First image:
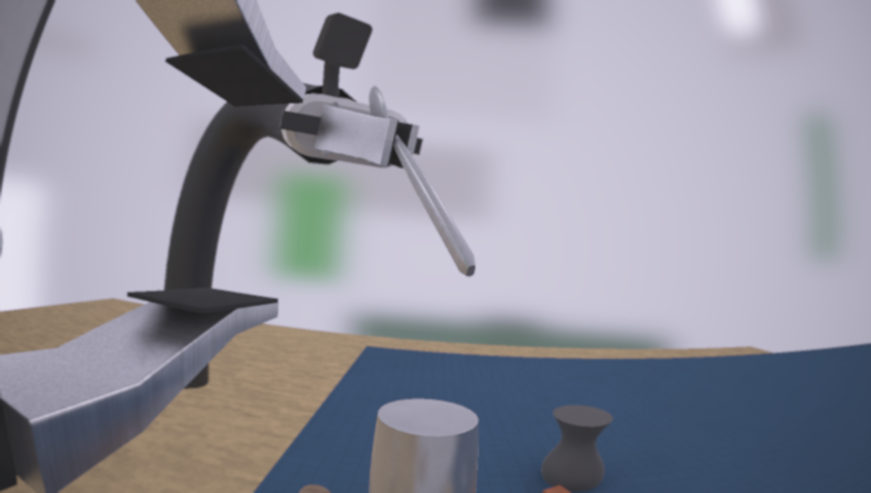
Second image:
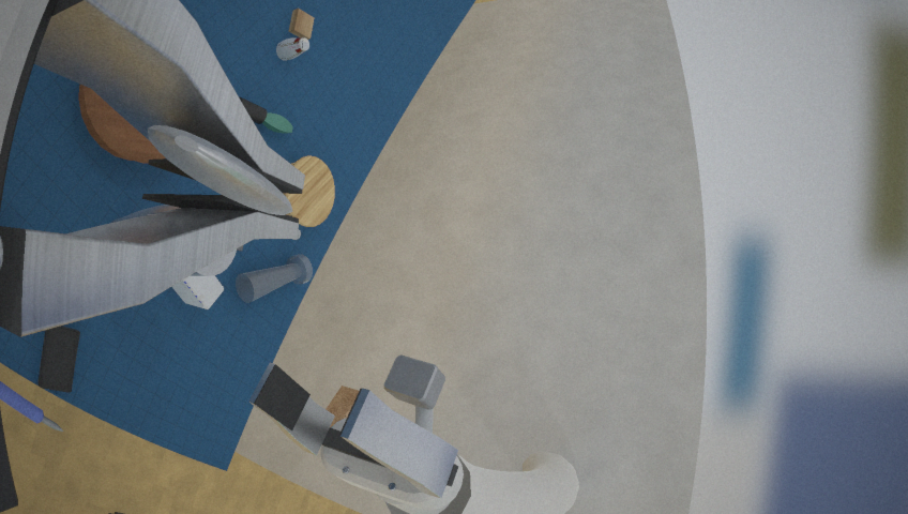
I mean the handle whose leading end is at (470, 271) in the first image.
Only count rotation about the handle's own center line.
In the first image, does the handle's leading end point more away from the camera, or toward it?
Toward
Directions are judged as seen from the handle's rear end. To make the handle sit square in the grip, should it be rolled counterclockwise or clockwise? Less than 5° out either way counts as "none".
Counterclockwise
